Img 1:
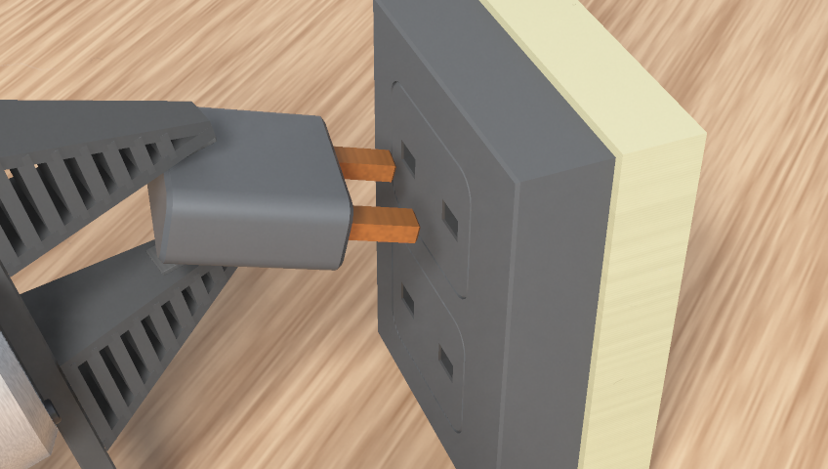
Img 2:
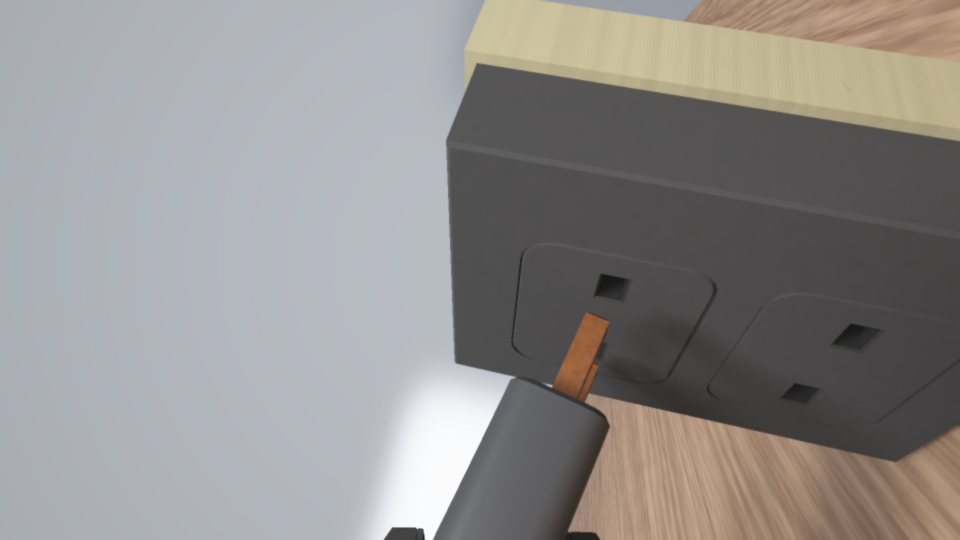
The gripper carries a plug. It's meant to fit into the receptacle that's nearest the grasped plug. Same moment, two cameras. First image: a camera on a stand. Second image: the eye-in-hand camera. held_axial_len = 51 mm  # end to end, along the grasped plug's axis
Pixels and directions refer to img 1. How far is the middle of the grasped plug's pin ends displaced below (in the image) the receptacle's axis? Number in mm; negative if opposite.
-0.1
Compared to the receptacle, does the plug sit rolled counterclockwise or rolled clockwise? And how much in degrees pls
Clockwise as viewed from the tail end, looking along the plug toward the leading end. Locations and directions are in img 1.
Counterclockwise, 2°
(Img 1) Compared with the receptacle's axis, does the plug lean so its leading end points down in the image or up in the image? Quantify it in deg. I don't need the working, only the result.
Down, 17°
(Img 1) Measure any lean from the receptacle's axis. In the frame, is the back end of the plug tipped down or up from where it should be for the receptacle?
up
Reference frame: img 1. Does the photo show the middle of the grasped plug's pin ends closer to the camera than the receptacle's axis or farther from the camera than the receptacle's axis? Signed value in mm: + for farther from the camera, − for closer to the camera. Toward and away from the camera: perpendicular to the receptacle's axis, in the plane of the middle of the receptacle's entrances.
-1.6
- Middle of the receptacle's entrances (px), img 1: [428, 189]
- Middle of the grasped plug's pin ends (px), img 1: [403, 195]
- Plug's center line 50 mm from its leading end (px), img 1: [158, 180]
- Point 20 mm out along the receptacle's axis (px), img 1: [337, 212]
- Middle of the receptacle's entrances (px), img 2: [601, 321]
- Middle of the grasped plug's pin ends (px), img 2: [592, 345]
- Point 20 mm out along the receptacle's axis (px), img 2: [587, 420]
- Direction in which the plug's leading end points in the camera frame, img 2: [0.45, -0.81, 0.39]
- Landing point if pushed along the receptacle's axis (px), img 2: [596, 317]
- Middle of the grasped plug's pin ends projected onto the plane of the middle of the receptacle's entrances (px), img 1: [430, 188]
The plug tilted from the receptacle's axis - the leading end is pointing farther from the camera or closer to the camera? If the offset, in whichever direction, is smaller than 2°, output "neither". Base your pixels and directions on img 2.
Closer
